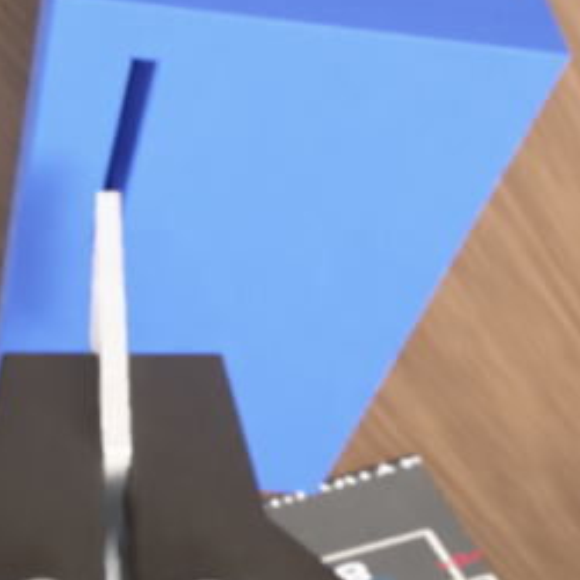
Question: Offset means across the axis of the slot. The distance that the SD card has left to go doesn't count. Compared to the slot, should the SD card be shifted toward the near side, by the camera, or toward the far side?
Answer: Toward the near side, 9.1 mm.

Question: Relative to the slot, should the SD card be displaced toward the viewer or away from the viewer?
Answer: Toward the viewer

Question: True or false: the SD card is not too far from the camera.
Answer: False

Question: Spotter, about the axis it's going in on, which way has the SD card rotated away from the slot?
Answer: Counterclockwise

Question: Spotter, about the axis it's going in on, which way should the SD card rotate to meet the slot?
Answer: Clockwise

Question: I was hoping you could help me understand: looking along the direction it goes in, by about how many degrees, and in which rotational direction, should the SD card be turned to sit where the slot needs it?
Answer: 7° clockwise

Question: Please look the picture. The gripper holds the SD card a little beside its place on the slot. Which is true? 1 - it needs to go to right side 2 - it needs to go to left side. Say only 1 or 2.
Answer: 1
